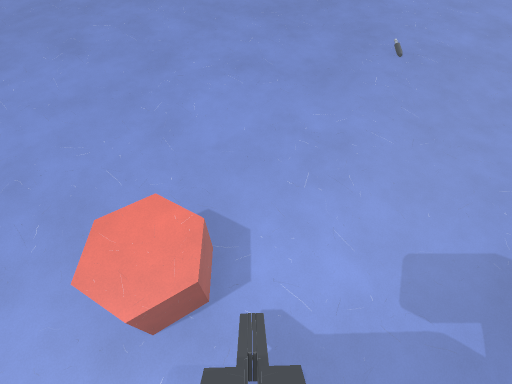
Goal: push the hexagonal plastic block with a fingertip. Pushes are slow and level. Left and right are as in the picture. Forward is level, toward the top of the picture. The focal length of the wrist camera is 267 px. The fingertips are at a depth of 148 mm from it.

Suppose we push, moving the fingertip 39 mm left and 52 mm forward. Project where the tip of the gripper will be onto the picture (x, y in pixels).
[193, 237]

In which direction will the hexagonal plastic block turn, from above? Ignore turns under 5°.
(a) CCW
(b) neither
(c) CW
a

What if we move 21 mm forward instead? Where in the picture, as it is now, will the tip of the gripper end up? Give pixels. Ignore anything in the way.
[252, 285]
